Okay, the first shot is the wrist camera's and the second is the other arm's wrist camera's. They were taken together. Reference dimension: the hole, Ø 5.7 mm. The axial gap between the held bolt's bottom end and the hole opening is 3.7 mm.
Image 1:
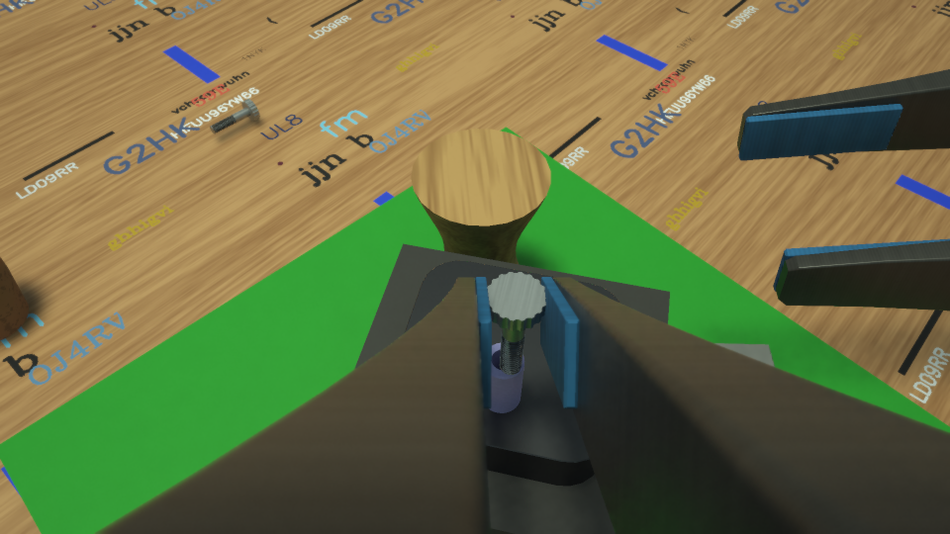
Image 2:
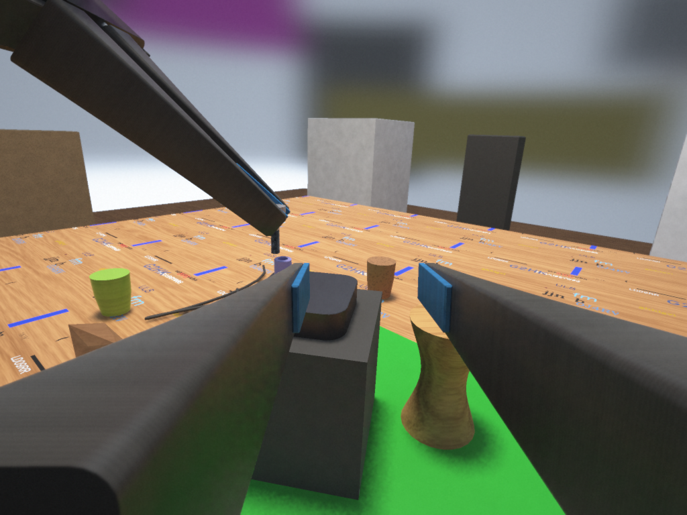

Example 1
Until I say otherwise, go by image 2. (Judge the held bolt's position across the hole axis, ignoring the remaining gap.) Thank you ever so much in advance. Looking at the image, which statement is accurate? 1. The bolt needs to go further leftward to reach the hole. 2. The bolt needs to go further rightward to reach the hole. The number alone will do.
2
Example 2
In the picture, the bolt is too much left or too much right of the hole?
Too much left
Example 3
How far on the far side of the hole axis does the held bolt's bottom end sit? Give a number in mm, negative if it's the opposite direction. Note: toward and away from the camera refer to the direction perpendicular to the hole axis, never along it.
-0.8
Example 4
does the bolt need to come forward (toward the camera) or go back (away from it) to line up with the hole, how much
back, 0.8 mm
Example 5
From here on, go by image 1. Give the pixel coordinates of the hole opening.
x=503, y=359
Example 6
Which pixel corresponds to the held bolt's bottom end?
x=510, y=365
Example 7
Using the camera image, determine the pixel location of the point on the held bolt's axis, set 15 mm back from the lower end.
x=513, y=328
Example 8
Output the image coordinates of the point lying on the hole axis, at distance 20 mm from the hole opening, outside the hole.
x=507, y=309
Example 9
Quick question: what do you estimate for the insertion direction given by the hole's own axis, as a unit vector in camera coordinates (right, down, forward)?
[0.00, 0.63, 0.78]
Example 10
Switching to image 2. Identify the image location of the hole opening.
x=282, y=258
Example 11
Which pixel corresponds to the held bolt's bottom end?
x=275, y=252
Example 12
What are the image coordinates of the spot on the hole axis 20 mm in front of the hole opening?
x=282, y=223
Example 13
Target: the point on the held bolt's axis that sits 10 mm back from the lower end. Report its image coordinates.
x=275, y=235
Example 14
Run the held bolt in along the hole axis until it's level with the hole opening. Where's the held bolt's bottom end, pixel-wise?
x=275, y=259
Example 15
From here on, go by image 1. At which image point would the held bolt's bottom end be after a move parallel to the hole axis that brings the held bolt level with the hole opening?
x=509, y=374
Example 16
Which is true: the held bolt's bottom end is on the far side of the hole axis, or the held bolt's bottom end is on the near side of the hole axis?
Near side
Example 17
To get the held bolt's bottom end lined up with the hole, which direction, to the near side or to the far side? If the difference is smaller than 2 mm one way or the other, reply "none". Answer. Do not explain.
Far side
